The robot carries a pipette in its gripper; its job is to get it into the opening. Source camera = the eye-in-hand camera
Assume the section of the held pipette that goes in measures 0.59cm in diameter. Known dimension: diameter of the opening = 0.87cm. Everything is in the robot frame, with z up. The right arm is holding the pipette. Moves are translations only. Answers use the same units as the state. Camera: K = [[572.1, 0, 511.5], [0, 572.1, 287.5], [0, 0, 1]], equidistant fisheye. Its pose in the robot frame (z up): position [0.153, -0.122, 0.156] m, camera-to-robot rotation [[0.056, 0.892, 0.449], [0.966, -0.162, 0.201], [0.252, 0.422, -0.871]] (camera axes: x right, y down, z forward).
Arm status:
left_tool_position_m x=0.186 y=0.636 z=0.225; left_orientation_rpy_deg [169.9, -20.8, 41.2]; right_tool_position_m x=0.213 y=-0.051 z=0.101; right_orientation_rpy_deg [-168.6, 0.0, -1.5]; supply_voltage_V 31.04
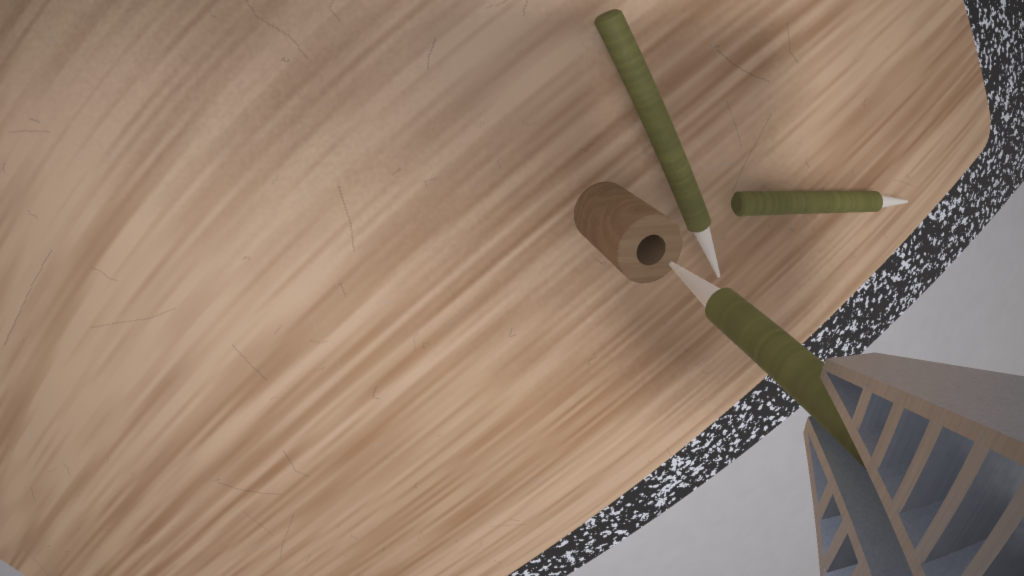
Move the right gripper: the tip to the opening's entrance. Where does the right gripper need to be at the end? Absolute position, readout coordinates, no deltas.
x=0.213 y=-0.052 z=0.092
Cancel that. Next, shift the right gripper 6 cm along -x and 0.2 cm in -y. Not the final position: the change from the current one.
x=-0.060 y=-0.002 z=0.000
